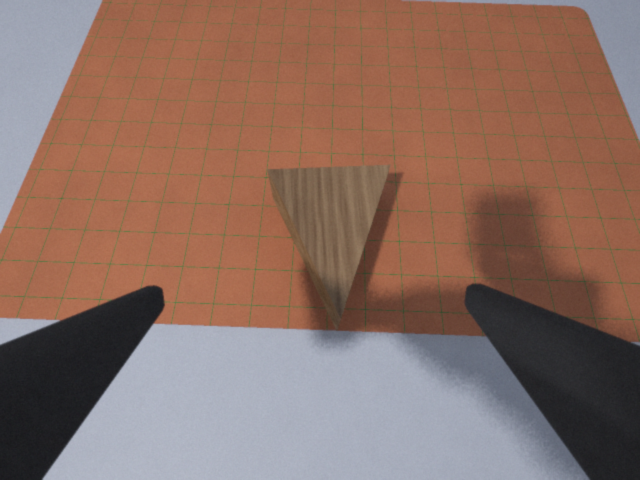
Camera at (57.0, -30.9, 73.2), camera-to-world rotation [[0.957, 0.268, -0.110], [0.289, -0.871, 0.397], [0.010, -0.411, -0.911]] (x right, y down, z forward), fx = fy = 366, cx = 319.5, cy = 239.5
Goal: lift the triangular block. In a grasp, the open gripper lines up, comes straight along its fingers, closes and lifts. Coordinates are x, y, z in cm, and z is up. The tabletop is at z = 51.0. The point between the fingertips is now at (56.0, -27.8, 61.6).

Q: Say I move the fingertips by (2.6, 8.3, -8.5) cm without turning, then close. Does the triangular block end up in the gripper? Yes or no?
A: No

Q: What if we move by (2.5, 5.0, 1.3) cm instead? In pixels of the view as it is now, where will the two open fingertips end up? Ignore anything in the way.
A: (283, 169) and (570, 169)
